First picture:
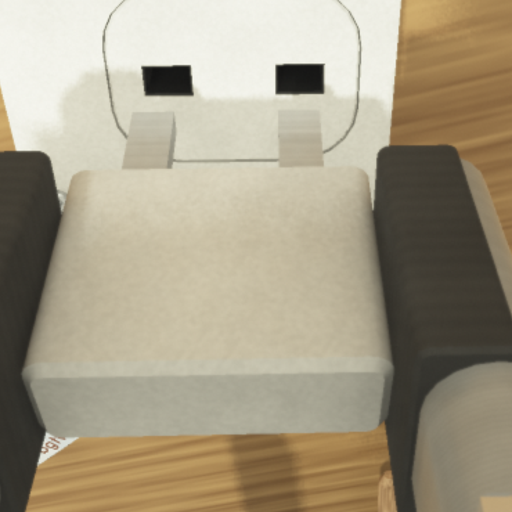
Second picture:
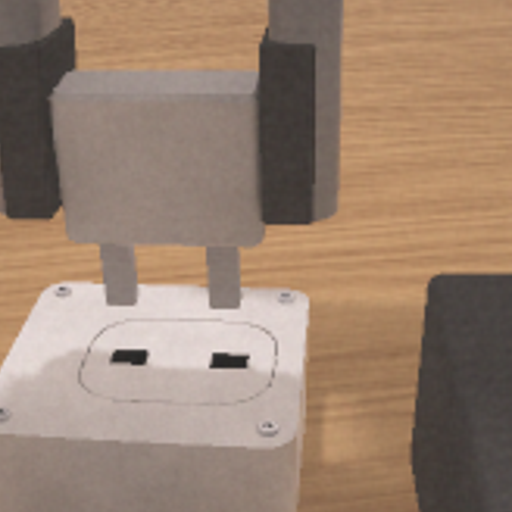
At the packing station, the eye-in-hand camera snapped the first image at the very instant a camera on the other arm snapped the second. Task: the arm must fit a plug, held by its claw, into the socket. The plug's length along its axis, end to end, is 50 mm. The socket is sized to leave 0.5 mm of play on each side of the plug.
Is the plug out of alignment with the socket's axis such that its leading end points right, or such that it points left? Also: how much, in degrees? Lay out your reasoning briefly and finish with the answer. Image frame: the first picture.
Leading end at (227, 119)
50 mm back along its center line: (211, 403)
If it were straight, that would be at (208, 377)
The difference has a component of 4.3 px right
At about 9.31 px/mm, that's 4.3 / 9.31 = 0.5 mm
Its tail end leans asin(0.5 / 50) = 1° that way, so its leading end points left
So: Left, 1 deg
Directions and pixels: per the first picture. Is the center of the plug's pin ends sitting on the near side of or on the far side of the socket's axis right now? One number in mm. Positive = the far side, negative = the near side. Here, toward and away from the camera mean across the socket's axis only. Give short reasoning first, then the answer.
The first picture: leading end at (227, 119), socket at (233, 80)
The second picture: leading end at (173, 303), socket at (179, 358)
Let g be the gap along the axis, d the offset away from the first picture's camera, and s the offset to the right in the first picture
s ≈ -0.7 mm
In the first picture it looks 6.0 mm out along the axis: 0.51 g + 0.86 d = 6.0
In the second picture it looks 11.8 mm out along the axis: 0.84 g - 0.51 d - 0.16 s = 11.8
Solving: g = 13.3 mm, d = -0.9 mm
So: -0.9
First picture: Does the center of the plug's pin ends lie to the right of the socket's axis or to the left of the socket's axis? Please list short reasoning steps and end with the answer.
Leading end at (227, 119), socket at (233, 80)
Gap along the axis ≈ 13.3 mm
Pushed straight in, it lands at (230, 75)
Its miss has a component of 4.1 px left
Scale that way ≈ 6.04 px/mm
Offset = 4.1 / 6.04 = 0.7 mm
So: Left
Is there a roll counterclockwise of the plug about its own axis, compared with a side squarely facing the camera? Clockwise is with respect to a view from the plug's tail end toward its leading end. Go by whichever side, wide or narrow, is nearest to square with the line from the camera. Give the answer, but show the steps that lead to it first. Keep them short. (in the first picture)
Across its leading end, its midline runs from (134, 120) to (319, 117)
Square to the camera, that would run from (133, 113) to (318, 124)
So it's rolled about 5° counterclockwise
So: Yes
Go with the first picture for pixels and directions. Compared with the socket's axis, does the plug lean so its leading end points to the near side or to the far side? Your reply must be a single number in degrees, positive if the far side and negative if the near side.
-5
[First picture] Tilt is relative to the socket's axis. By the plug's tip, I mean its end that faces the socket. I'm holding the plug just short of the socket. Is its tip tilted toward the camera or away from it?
Toward the camera.
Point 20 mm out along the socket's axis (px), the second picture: (174, 277)
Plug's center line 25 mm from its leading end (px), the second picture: (165, 199)
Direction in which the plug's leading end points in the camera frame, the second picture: [0.01, 0.82, 0.58]
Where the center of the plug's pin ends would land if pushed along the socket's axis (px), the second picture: (177, 356)
